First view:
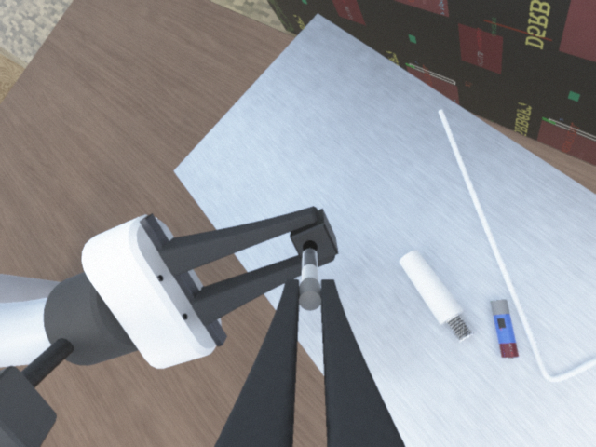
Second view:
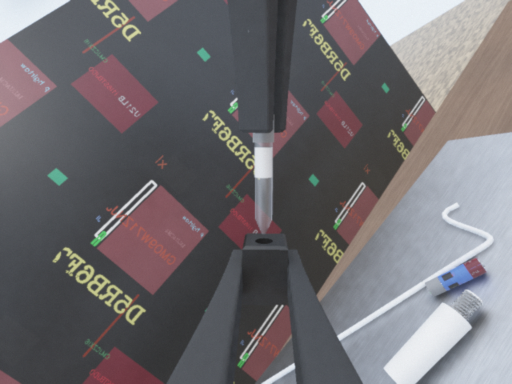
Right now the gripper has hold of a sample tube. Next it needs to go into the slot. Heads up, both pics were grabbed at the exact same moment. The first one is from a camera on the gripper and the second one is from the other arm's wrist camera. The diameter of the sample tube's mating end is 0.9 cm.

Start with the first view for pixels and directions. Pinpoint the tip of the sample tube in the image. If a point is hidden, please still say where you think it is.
(309, 249)

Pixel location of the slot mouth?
(310, 247)

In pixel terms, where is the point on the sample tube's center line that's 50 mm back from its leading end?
(310, 288)

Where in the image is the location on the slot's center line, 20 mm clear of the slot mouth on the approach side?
(310, 260)

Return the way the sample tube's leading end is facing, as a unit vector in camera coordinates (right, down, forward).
[0.01, -0.33, 0.95]

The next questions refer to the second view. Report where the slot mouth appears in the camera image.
(263, 241)

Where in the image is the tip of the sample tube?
(263, 233)

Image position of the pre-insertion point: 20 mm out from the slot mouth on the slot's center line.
(263, 204)

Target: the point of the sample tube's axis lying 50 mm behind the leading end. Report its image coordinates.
(263, 139)

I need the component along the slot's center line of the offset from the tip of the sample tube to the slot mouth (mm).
4.4 mm

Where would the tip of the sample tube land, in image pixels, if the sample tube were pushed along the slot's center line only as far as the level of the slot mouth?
(263, 241)

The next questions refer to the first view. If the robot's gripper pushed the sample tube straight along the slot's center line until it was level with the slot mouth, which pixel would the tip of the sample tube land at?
(309, 247)
